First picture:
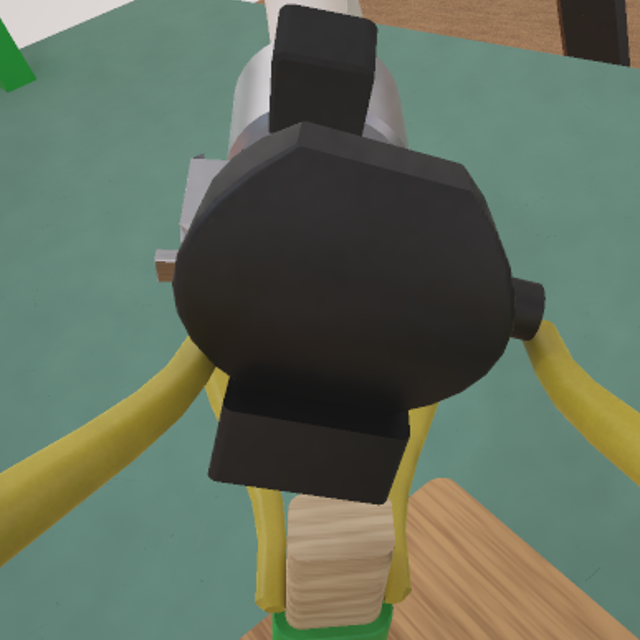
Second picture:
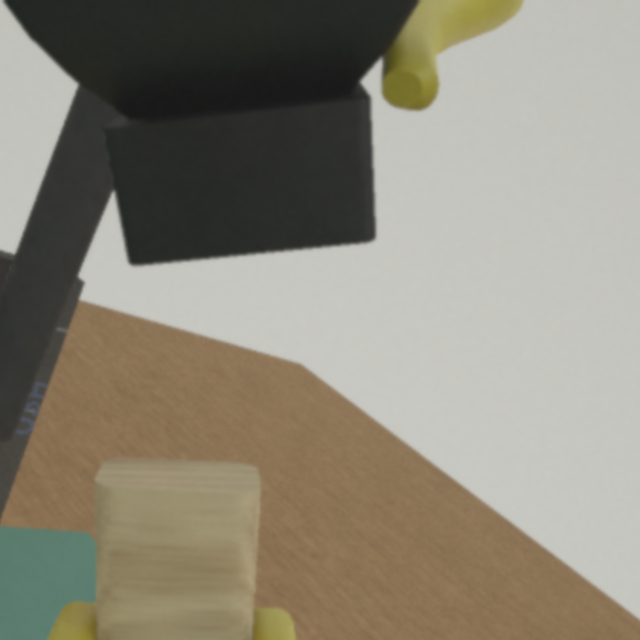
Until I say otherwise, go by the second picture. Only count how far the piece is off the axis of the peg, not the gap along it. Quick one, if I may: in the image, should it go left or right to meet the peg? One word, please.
left
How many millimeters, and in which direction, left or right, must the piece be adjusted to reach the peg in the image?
9.5 mm, left
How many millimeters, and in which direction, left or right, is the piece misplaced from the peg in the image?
9.5 mm, right
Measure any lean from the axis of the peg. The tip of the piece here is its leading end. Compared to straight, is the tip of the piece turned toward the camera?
No
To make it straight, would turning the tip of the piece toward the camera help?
Yes
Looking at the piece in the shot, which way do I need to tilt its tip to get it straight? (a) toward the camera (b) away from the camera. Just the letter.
a
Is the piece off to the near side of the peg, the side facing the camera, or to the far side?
far
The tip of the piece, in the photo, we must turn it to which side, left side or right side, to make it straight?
left
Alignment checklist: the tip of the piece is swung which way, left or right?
right
